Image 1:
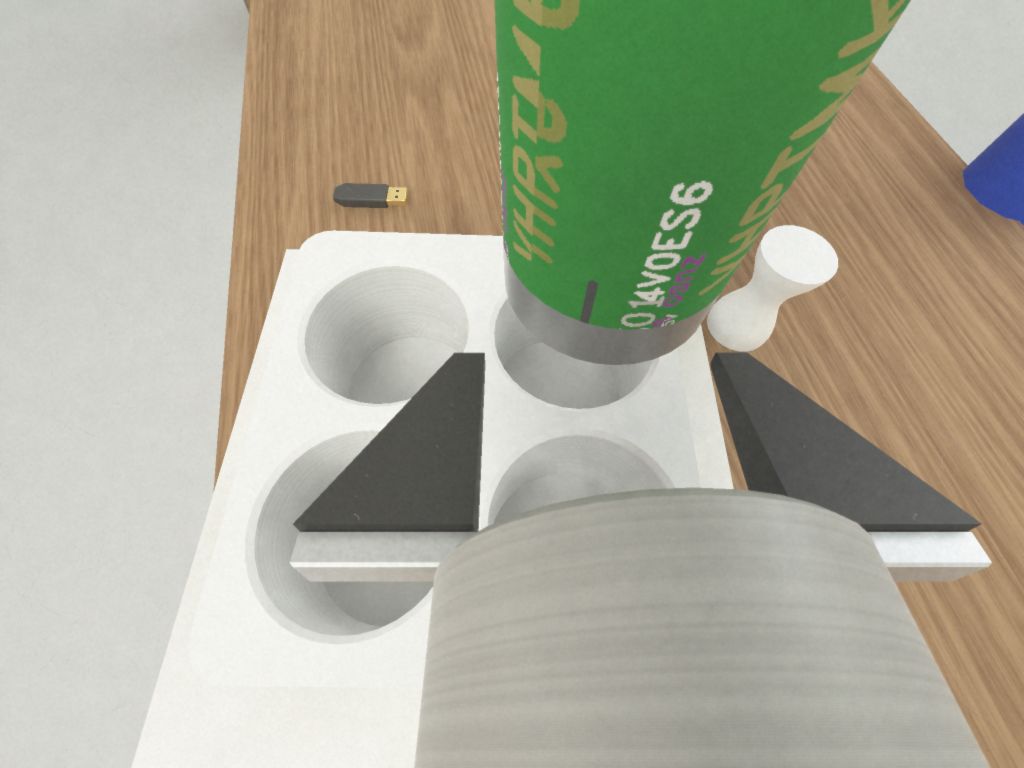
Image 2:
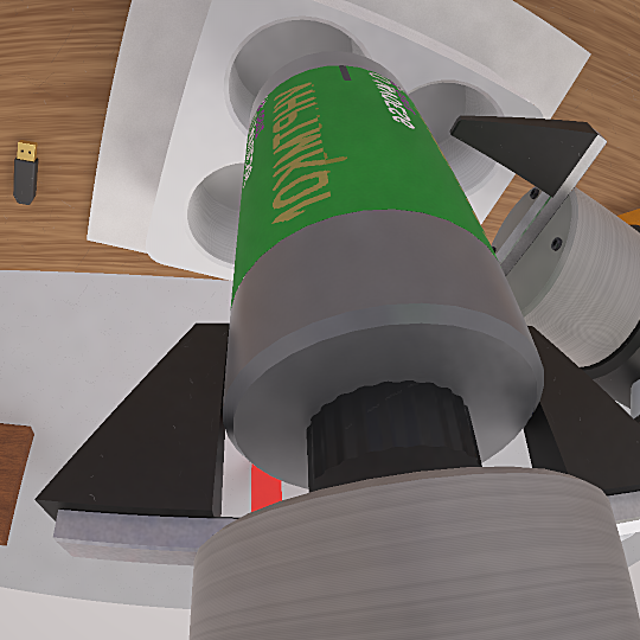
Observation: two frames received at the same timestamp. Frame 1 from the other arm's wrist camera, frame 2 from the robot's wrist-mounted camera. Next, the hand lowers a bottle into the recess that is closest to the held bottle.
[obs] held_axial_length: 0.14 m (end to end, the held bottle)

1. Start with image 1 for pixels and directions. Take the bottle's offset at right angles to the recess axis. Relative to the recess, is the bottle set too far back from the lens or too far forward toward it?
Too far forward toward the lens, 7.3 mm.
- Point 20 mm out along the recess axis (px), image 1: (583, 301)
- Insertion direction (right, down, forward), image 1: [-0.03, 0.43, 0.90]
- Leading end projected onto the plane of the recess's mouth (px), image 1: (581, 350)
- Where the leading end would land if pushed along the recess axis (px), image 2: (320, 91)

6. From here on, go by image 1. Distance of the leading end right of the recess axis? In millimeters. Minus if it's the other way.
+4.5

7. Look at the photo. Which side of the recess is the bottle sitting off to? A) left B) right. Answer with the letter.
B
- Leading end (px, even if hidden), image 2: (332, 126)
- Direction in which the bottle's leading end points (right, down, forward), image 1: [0.01, 0.45, 0.89]
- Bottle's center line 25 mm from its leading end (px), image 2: (339, 157)
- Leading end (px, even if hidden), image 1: (605, 280)
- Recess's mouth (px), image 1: (575, 332)
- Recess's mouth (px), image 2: (301, 89)

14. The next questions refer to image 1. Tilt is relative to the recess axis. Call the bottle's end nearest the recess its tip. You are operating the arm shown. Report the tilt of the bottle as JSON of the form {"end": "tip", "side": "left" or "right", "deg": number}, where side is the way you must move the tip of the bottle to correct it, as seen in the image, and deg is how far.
{"end": "tip", "side": "left", "deg": 2.3}

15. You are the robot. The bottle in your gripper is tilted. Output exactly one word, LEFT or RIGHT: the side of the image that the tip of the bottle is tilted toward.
RIGHT
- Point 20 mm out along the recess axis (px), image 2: (304, 104)
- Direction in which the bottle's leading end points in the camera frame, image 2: [0.00, -0.77, 0.64]
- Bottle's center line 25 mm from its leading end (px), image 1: (622, 215)

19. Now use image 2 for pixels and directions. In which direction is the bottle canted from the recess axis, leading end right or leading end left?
Right

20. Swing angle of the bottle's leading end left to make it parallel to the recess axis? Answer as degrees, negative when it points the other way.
+1.9

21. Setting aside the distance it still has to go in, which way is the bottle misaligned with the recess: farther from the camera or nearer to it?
Farther

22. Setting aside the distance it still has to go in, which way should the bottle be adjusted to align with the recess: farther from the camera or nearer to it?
Nearer

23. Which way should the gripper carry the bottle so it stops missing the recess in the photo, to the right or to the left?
It should carry it to the left.

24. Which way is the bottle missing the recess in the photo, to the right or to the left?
It's missing it to the right.
